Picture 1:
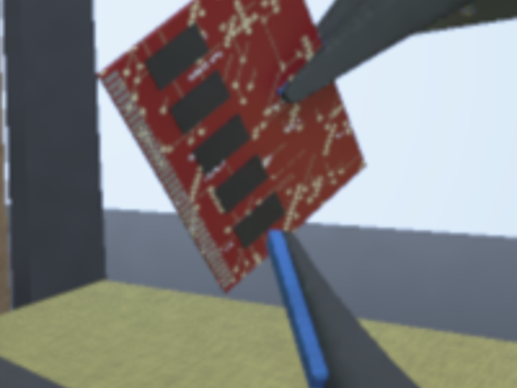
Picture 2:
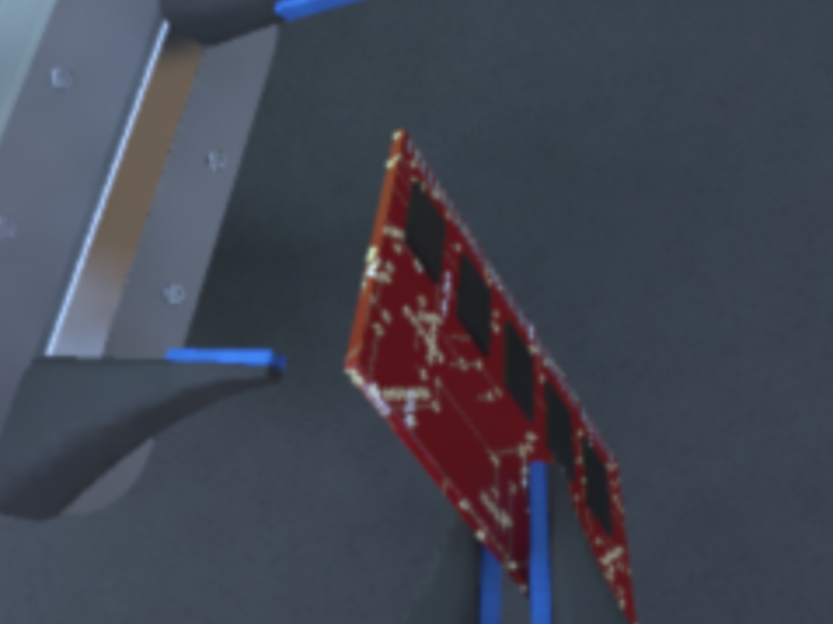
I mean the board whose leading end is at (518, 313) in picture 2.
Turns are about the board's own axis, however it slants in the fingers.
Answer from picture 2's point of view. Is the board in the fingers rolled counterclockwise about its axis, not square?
Yes

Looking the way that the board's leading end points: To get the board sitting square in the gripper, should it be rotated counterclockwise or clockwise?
Clockwise
